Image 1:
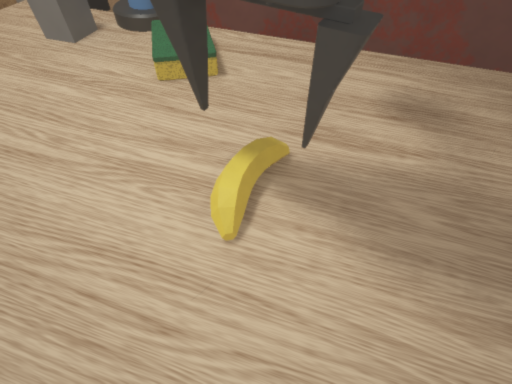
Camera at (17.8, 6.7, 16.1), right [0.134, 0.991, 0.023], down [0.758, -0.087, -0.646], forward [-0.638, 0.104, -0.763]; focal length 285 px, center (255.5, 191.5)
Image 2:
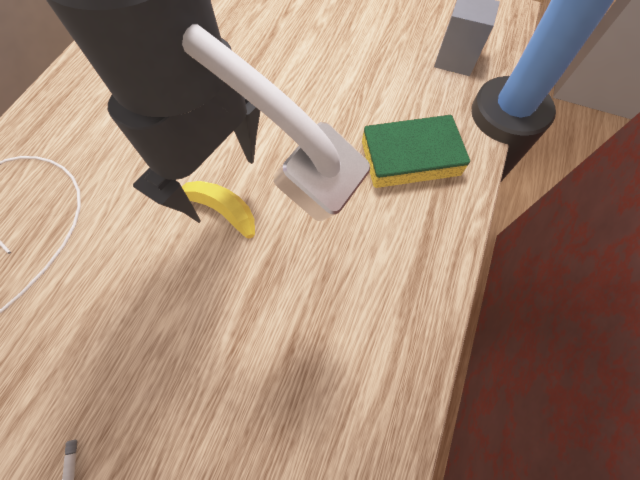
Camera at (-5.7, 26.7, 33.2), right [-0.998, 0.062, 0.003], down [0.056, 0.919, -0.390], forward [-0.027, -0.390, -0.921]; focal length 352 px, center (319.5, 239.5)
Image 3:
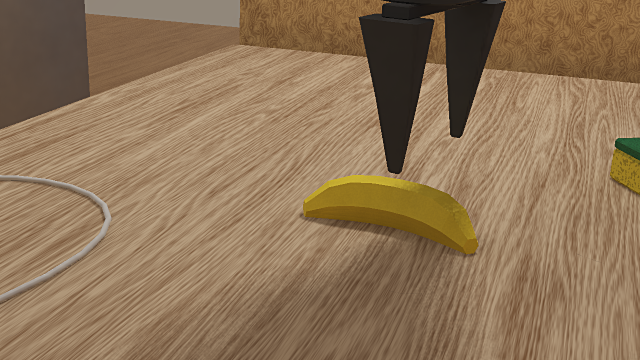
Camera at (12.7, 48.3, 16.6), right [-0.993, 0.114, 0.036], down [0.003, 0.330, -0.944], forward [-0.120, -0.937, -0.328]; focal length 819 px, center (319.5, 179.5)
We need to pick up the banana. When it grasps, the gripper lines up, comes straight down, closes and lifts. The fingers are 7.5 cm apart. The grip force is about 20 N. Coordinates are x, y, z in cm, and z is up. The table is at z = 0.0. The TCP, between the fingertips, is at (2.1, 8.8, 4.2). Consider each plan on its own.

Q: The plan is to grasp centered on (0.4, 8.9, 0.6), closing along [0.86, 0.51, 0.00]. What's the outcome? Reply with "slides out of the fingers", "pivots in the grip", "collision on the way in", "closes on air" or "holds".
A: holds

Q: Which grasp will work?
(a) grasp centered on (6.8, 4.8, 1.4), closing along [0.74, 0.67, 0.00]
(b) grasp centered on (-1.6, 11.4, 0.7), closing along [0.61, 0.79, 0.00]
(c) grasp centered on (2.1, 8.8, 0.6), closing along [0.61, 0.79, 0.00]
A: (c)

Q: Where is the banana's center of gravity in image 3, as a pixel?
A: (394, 207)

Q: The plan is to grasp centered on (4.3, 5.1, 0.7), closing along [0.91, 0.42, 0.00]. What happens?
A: A finger hits the banana on the way in.

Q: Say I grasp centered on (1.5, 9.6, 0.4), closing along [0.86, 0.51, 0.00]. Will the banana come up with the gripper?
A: Yes

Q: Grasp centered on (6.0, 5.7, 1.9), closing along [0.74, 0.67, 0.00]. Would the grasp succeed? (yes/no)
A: no
